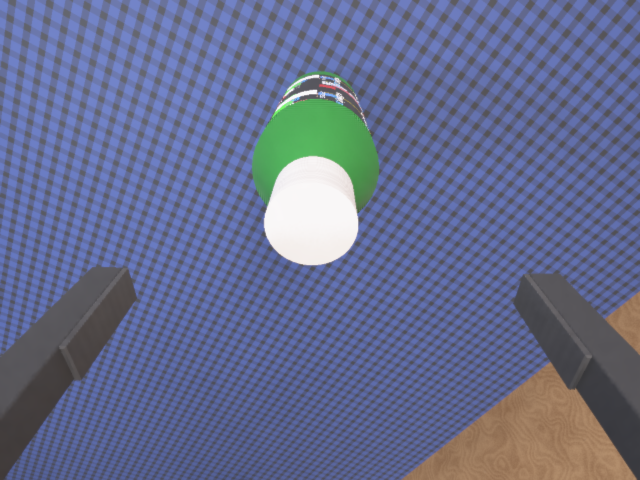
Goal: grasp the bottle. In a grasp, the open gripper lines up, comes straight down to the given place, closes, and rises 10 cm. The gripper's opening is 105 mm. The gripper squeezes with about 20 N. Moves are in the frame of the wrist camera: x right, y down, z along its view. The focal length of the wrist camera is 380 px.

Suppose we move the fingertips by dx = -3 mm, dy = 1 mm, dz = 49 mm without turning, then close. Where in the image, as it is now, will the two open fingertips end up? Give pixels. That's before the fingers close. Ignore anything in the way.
[186, 271] and [446, 274]

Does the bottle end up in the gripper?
No

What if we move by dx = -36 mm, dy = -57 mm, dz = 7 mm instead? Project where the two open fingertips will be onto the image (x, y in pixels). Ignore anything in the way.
[22, 87] and [379, 90]

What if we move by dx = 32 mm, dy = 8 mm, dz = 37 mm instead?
[269, 292] and [552, 296]

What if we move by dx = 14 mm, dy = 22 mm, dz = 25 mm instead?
[209, 338] and [519, 343]
